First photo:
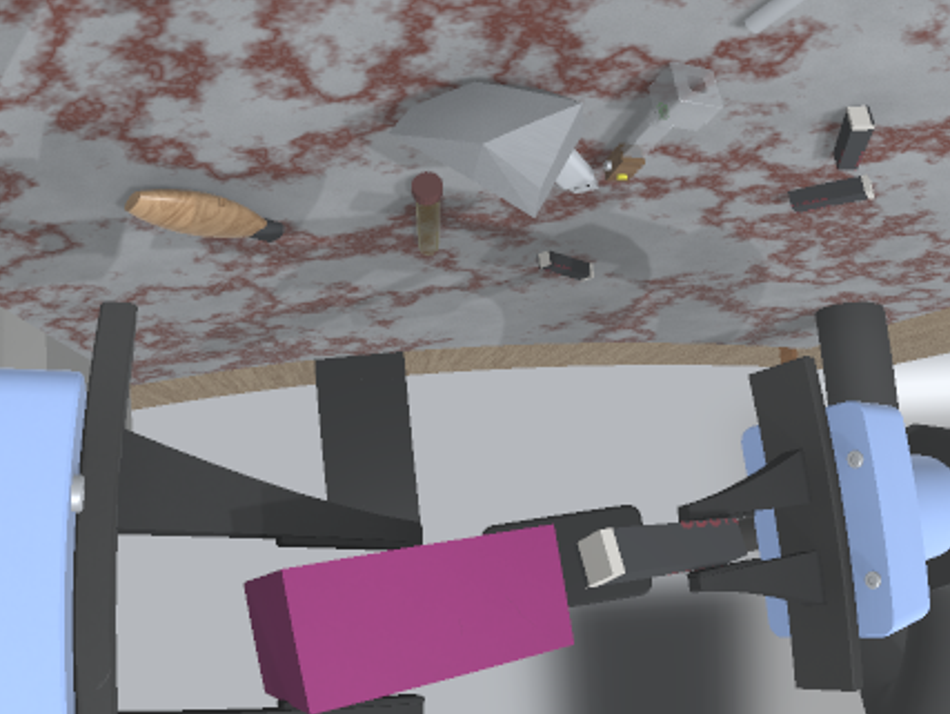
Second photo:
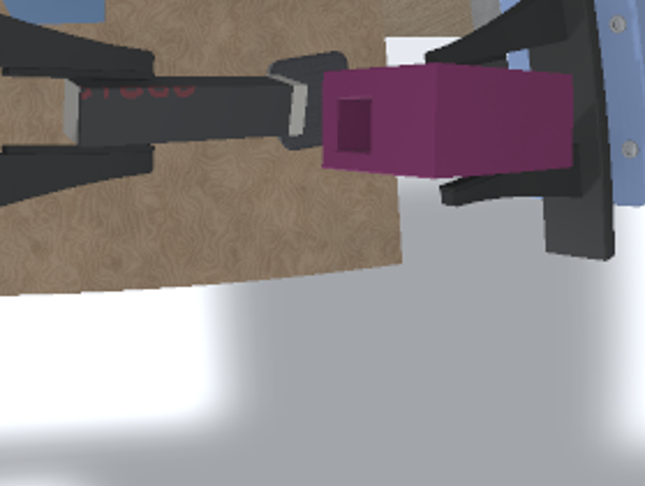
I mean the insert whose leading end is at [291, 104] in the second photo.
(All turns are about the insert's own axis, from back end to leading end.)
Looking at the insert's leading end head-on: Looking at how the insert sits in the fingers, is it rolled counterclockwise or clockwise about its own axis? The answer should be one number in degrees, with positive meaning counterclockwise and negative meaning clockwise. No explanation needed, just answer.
13
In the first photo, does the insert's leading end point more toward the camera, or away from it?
Toward
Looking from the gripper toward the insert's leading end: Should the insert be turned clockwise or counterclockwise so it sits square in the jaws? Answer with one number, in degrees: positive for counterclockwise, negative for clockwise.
13
